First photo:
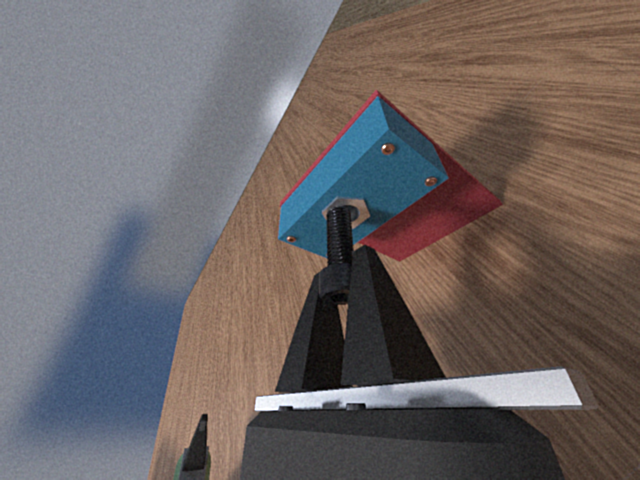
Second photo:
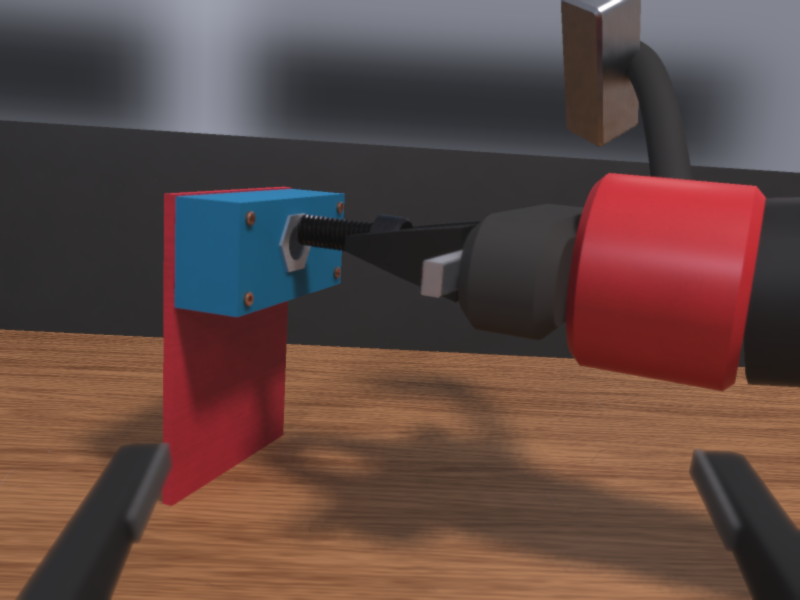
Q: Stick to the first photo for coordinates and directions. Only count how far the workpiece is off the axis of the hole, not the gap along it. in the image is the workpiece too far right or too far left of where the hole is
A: too far left
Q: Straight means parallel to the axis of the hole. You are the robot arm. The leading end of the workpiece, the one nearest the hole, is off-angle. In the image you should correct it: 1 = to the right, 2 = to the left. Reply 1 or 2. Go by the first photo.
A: 2
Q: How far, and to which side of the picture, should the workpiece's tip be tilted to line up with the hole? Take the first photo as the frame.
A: 2° to the left
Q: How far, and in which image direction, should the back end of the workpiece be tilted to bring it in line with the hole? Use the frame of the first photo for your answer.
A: 2° to the right
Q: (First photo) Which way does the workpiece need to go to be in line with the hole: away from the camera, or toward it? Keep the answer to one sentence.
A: It needs to go away from the camera.
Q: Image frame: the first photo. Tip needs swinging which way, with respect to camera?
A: Away from the camera.
